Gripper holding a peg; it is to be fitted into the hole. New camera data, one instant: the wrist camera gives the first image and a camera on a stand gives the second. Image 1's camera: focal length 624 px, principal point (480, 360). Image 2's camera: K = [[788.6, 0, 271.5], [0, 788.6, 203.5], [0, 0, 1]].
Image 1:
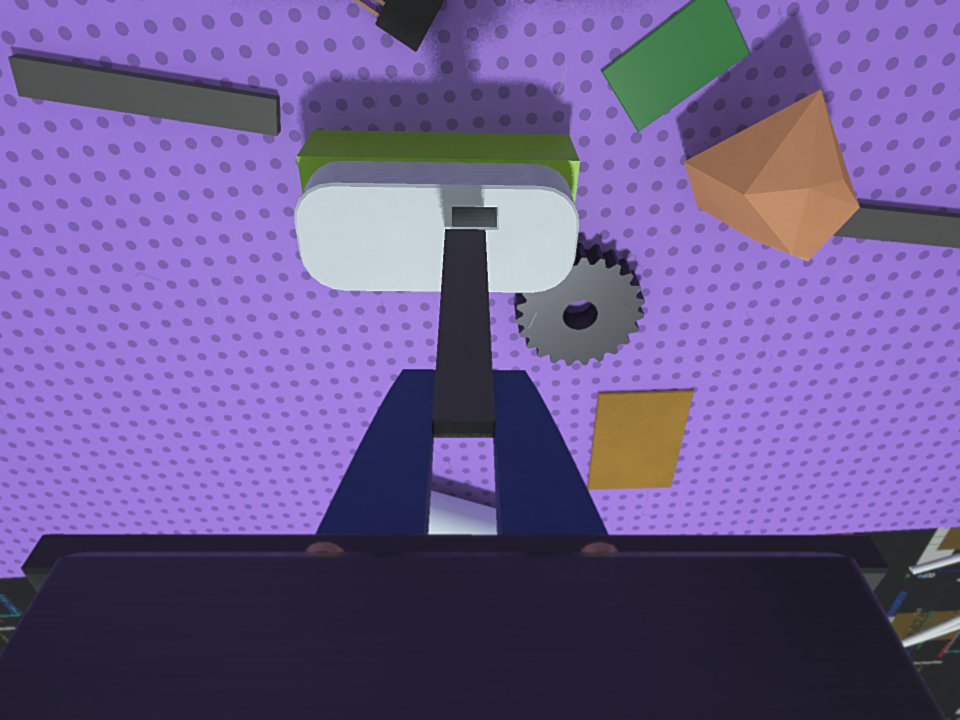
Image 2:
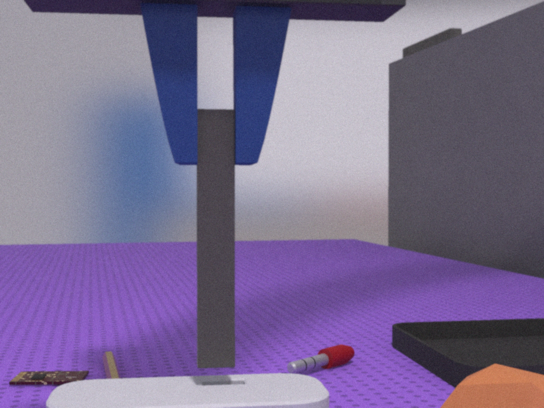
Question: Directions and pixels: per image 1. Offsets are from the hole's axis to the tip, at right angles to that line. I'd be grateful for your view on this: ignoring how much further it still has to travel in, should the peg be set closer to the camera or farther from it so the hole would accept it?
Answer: closer
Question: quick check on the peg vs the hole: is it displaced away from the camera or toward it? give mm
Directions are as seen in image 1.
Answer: away from the camera, 3 mm
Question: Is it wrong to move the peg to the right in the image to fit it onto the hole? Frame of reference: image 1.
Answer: No
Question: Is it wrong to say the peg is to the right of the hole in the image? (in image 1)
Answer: Yes
